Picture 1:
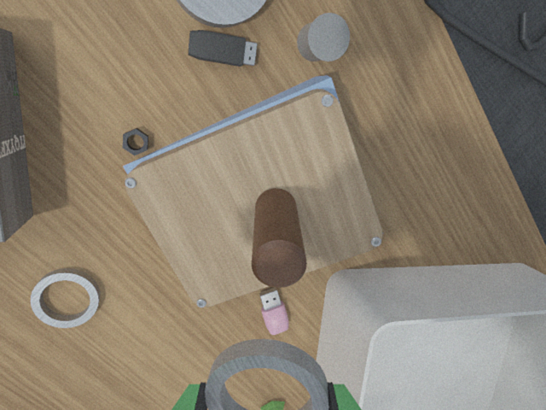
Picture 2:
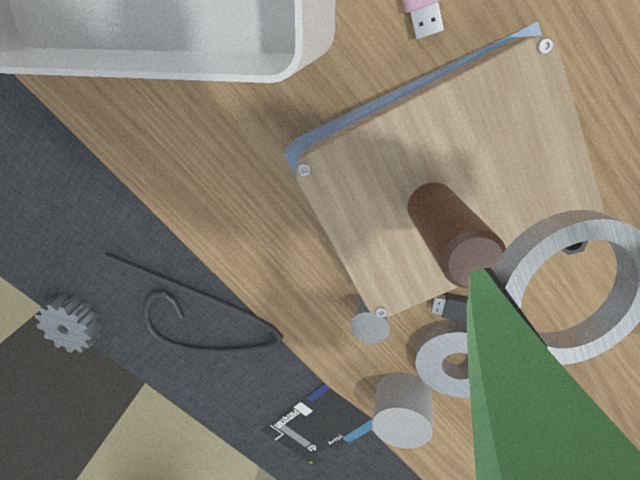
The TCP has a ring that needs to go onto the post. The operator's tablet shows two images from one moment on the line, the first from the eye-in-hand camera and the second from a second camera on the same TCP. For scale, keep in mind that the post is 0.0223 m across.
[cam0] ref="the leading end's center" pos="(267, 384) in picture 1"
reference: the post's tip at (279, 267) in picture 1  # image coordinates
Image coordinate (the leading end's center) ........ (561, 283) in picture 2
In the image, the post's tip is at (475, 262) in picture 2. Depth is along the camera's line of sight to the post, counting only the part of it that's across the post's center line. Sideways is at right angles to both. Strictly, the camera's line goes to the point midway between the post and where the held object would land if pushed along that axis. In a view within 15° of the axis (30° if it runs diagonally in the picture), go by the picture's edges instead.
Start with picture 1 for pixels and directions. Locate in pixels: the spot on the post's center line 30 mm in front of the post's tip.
(282, 318)
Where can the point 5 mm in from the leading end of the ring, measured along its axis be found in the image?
(266, 398)
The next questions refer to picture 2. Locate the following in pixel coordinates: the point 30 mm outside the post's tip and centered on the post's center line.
(513, 310)
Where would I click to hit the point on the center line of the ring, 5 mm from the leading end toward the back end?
(575, 293)
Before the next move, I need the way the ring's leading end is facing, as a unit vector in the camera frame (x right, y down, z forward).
[-0.11, -0.36, 0.92]
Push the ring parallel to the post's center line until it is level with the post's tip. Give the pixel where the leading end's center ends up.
(492, 219)
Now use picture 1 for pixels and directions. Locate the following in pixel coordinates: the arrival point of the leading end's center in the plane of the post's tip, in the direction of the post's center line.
(267, 298)
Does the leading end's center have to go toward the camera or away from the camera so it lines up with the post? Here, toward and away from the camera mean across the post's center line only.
Toward
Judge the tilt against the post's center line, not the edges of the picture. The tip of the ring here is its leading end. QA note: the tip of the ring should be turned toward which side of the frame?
Left
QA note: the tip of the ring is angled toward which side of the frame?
Right
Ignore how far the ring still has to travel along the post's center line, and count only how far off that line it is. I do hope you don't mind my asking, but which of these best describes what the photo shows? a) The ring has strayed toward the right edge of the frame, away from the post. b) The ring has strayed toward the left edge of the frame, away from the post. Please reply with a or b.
b
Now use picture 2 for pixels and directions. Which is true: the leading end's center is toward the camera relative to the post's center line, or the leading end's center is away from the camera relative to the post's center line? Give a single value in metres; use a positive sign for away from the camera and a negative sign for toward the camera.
-0.0086
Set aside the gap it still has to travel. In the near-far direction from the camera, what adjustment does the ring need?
Move it farther from the camera.
